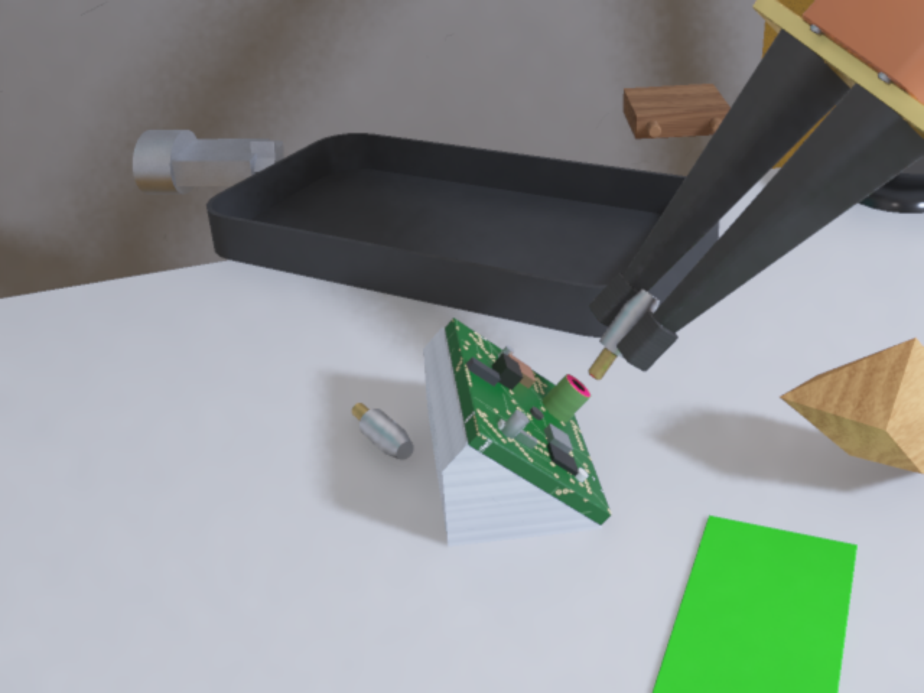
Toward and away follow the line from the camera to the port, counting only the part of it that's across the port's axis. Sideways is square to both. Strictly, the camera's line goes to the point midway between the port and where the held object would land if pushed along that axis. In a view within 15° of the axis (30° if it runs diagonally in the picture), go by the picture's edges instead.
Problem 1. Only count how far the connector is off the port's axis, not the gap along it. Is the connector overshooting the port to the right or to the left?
right
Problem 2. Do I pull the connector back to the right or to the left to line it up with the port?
left
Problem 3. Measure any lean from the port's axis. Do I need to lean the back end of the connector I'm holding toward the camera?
Yes.
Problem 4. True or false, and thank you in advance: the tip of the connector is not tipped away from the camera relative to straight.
True
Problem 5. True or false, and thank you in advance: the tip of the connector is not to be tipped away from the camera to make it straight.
False
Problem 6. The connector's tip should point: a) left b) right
a
